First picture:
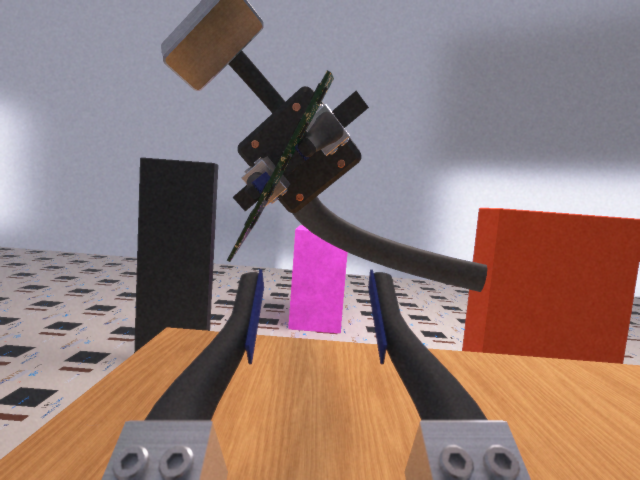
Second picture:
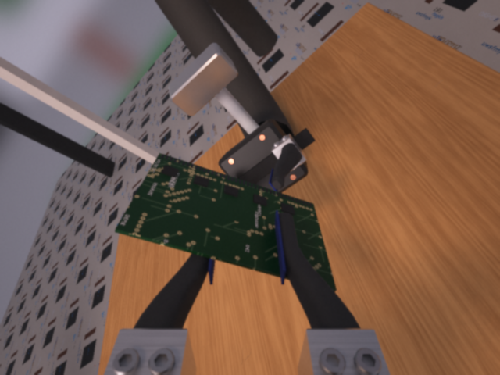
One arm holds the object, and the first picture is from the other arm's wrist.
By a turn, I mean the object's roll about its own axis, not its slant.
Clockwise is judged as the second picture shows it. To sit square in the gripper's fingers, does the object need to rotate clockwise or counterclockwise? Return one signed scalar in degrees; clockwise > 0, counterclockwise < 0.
-21
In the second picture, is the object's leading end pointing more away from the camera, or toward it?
away
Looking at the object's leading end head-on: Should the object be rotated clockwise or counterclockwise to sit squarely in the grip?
clockwise
